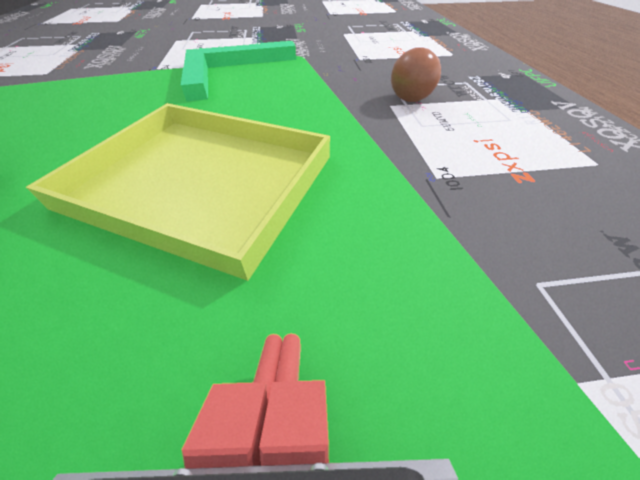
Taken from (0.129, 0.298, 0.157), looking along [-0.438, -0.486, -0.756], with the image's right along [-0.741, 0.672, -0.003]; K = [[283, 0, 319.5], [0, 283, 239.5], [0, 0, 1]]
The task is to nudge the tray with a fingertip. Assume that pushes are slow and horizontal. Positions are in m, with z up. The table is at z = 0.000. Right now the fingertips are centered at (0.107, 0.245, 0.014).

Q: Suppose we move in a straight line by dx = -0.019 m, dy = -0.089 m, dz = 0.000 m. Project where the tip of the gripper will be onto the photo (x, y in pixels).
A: (226, 230)

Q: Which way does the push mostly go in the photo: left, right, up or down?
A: up

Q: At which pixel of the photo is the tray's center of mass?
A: (199, 175)

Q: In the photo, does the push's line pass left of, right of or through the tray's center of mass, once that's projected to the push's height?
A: Through it

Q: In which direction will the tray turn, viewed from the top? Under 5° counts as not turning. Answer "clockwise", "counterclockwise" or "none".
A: none

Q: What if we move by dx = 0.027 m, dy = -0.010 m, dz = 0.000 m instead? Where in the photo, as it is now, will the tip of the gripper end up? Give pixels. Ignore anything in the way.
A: (226, 366)

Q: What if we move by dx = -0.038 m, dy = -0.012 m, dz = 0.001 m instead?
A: (321, 285)

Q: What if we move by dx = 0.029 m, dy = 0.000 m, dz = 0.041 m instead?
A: (206, 355)
